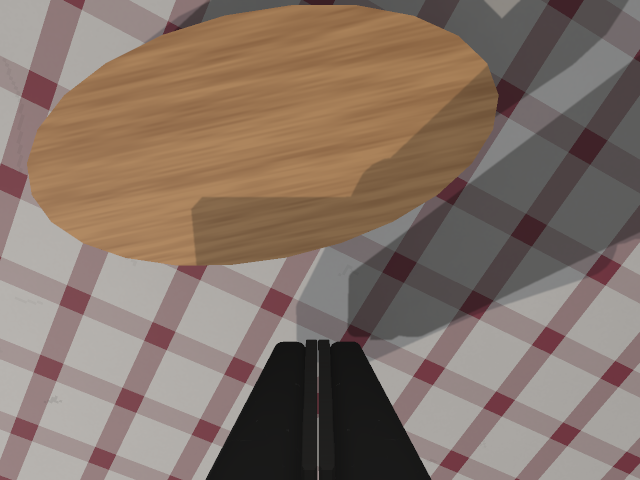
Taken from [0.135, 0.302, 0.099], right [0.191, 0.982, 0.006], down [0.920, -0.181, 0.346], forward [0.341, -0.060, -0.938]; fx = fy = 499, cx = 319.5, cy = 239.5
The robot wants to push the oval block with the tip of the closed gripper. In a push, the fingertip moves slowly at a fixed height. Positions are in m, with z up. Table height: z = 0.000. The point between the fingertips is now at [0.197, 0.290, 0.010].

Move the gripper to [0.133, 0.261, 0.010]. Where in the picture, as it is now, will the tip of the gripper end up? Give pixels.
[80, 95]

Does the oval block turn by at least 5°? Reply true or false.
true

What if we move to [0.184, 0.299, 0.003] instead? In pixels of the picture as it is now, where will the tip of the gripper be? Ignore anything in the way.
[343, 298]

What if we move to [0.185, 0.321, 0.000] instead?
[445, 277]
